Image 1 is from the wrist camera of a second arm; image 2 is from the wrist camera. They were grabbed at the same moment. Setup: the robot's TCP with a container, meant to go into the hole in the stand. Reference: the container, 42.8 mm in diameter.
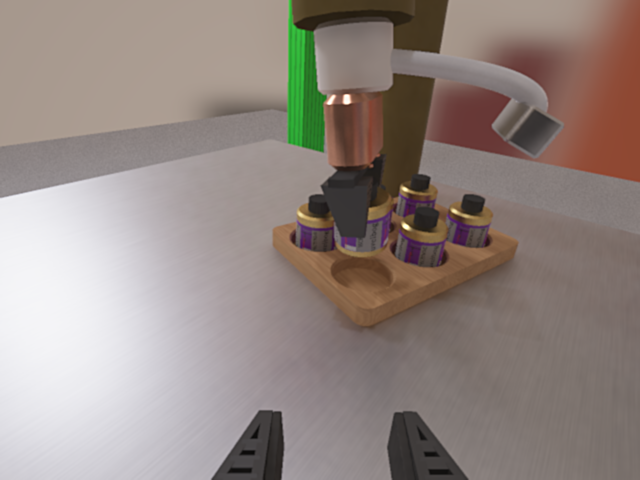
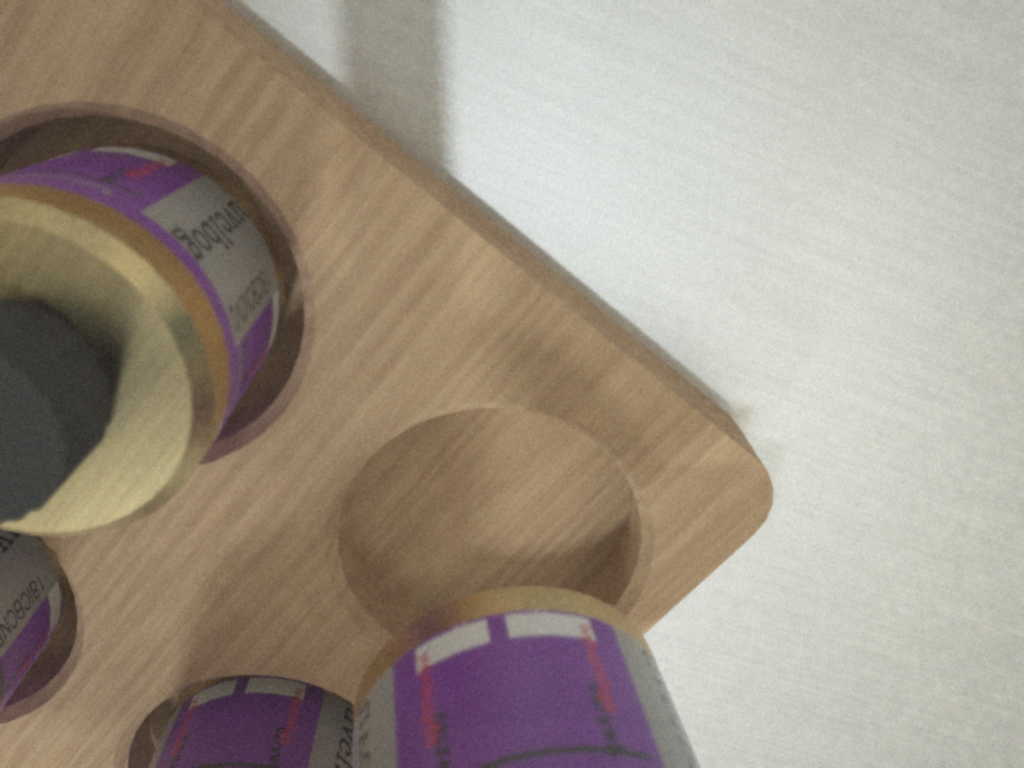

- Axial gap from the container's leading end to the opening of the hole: 28 mm
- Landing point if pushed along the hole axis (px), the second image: [501, 573]

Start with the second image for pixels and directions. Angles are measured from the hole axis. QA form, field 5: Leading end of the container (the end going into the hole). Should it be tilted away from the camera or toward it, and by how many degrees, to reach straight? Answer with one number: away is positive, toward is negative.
3°

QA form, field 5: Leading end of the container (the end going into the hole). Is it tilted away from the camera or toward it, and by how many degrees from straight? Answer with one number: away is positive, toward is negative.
-3°
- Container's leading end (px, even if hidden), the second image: [506, 695]
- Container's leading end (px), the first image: [360, 243]

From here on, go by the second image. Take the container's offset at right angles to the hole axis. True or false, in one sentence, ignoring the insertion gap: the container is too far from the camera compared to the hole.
True, it is too far from the camera.
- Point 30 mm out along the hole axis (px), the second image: [494, 679]
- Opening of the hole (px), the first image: [363, 271]
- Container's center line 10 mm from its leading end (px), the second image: [518, 754]
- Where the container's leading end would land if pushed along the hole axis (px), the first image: [357, 271]
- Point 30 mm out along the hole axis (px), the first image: [367, 241]
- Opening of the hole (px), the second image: [490, 551]

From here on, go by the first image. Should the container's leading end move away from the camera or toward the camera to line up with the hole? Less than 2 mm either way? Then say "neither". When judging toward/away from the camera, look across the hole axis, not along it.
neither

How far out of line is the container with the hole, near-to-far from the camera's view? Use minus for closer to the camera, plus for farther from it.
-1 mm
